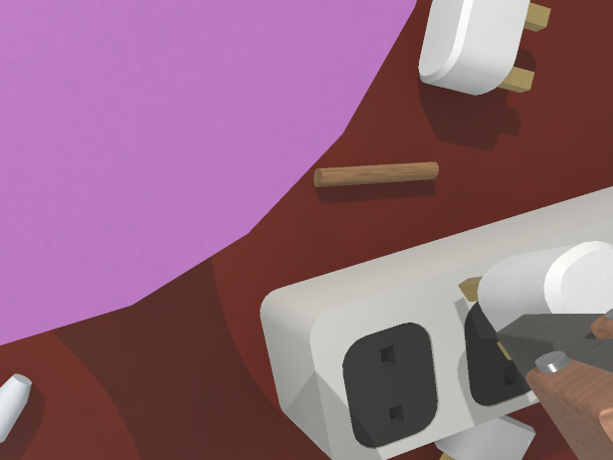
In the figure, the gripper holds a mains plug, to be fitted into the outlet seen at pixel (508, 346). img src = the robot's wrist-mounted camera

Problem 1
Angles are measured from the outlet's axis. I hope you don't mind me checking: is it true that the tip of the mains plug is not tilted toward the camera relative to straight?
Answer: Yes
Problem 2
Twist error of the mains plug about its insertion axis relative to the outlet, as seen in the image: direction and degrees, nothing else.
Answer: counterclockwise 18°
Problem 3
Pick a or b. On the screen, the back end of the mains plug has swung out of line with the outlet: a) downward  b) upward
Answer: b
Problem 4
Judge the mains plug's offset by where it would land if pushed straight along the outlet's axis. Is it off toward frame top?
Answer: Yes
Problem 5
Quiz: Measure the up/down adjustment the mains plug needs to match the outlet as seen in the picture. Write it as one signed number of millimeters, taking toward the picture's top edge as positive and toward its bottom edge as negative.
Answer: -7.0 mm
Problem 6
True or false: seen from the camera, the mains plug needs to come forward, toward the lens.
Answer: False
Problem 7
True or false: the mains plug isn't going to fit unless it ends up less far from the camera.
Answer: False
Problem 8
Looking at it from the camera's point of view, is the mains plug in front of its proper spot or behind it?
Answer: front
